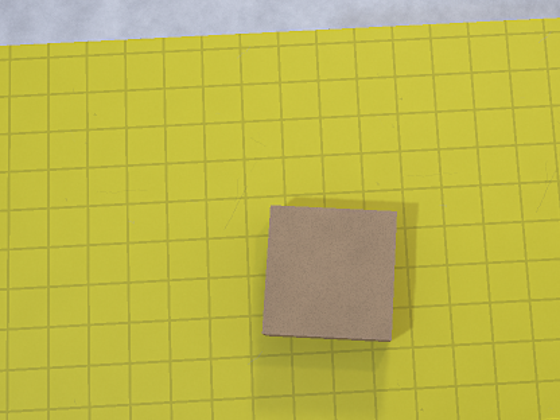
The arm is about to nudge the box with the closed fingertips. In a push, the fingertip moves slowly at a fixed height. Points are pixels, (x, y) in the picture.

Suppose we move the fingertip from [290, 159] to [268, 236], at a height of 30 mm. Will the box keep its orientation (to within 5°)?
No.
